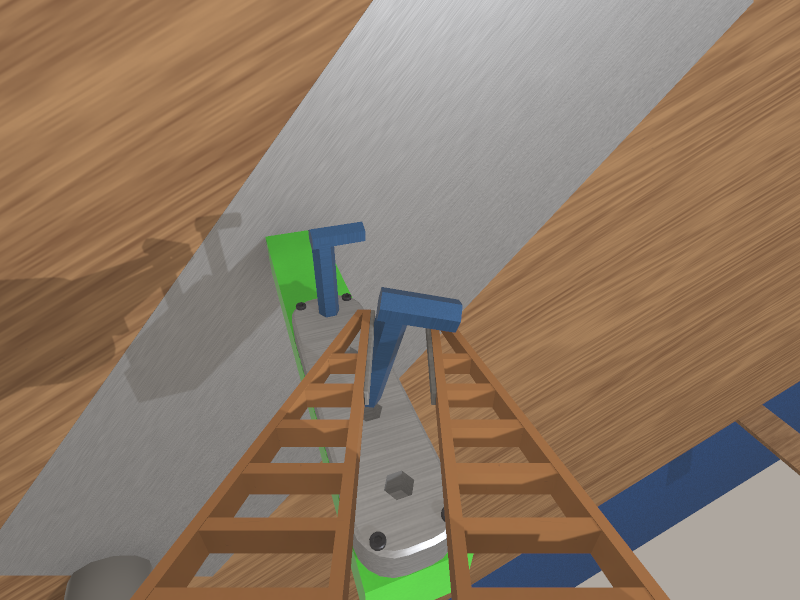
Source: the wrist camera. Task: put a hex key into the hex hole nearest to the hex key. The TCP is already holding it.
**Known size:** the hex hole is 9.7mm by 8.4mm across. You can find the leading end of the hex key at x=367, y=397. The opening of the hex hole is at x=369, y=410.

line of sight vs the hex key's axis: 31 degrees
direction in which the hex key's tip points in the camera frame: [-0.21, 0.66, 0.72]
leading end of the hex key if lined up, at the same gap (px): x=368, y=398
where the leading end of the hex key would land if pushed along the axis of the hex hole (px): x=367, y=409
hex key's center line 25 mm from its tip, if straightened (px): x=365, y=342
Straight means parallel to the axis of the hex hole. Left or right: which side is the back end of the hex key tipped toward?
Right
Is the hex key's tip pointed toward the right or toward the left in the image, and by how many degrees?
Toward the left, 10°
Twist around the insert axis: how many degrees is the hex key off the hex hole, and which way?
21°, clockwise
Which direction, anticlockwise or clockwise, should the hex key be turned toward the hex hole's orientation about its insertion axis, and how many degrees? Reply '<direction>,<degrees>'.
anticlockwise,21
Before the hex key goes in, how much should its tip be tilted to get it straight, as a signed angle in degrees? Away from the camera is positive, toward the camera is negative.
-12°
